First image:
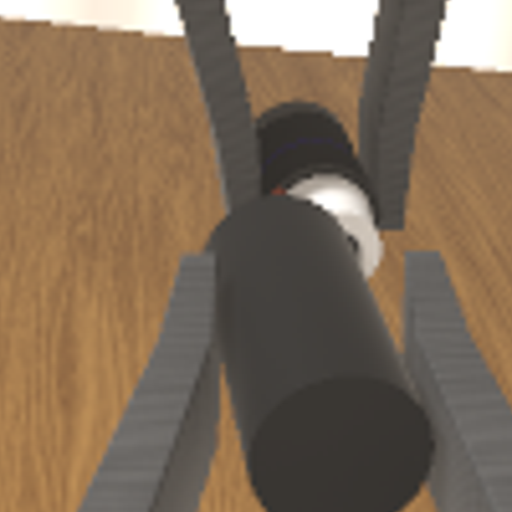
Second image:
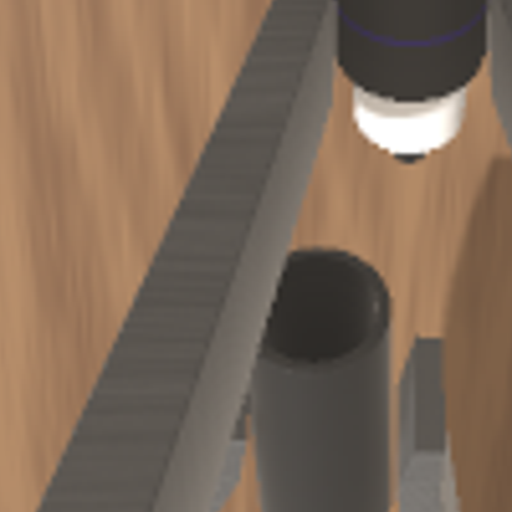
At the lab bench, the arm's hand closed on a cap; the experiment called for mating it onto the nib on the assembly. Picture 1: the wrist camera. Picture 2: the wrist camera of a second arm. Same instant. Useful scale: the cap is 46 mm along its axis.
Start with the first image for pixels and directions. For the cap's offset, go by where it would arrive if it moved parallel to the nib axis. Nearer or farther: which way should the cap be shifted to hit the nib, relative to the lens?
Farther

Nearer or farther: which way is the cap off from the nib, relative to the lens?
Nearer

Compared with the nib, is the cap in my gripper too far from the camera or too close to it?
It's too close to the camera.

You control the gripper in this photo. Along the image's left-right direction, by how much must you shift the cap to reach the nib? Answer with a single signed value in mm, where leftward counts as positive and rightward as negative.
-8.2 mm
